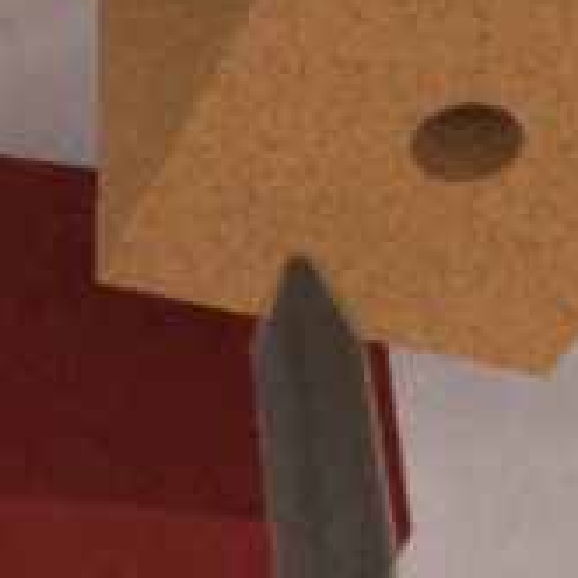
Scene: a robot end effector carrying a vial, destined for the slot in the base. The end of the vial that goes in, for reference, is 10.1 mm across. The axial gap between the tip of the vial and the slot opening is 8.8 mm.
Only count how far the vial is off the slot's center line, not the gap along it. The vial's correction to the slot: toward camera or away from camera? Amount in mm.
Toward camera, 1.4 mm.
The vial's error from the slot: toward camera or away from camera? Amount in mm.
Away from camera, 1.4 mm.
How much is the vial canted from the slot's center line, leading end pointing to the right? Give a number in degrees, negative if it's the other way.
-1.2
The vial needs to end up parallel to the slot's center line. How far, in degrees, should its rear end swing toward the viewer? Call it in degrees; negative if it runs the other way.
3.3
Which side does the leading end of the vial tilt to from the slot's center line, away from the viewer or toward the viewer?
toward
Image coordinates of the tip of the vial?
(297, 256)
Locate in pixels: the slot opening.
(467, 146)
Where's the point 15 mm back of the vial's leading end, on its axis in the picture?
(315, 401)
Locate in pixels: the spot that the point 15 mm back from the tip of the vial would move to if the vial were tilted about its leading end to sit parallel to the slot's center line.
(310, 396)
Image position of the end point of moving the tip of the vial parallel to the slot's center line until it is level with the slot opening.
(290, 182)
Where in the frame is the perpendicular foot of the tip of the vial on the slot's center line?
(481, 219)
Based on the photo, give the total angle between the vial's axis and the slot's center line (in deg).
3.5
